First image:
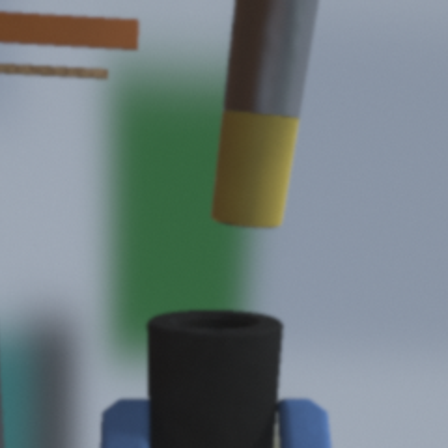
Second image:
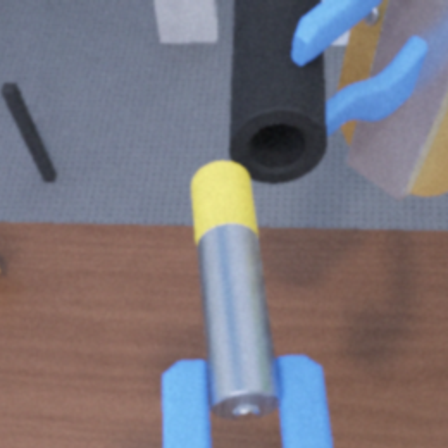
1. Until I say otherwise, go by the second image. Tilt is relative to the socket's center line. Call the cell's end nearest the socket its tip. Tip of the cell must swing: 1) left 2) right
2
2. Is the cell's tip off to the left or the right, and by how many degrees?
The left, 7°
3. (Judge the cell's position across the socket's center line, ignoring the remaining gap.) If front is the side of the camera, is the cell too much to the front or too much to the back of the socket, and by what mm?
Too much to the front, 5 mm.
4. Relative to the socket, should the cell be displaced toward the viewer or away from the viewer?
Away from the viewer
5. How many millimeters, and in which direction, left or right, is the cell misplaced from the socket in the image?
10 mm, left
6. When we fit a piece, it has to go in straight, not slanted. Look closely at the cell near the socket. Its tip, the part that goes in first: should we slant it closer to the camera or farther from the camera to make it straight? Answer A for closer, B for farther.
A
